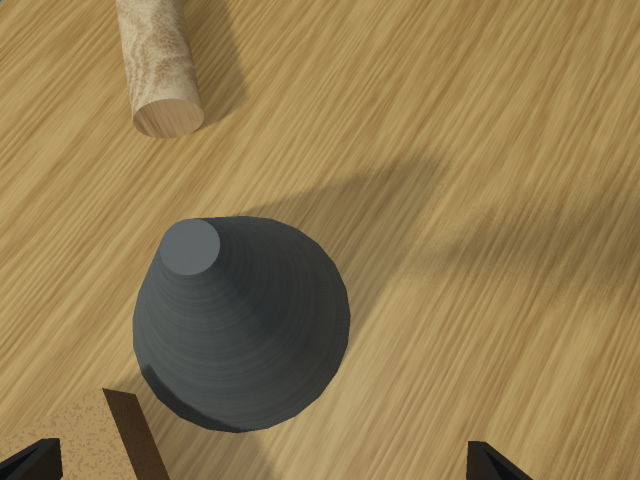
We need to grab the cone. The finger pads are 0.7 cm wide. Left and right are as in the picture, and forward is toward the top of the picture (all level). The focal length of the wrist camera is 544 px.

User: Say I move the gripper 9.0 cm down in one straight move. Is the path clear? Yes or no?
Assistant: No

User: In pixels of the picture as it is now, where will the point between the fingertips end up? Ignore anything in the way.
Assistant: (291, 444)

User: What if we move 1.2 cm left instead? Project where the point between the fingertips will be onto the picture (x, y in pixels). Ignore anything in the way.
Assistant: (195, 459)

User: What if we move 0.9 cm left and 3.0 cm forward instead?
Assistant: (222, 286)

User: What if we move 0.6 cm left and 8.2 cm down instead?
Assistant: (271, 445)

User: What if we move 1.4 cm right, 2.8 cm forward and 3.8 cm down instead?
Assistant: (339, 333)
